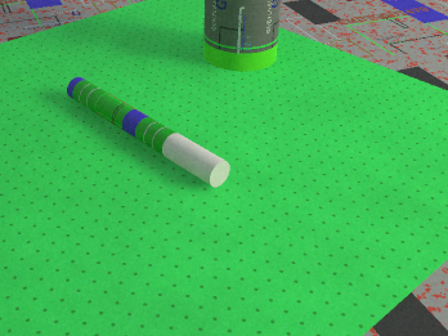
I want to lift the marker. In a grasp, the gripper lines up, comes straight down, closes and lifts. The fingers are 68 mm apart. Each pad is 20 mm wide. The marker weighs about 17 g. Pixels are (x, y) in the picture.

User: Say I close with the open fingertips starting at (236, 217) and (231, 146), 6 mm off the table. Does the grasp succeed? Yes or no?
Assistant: No
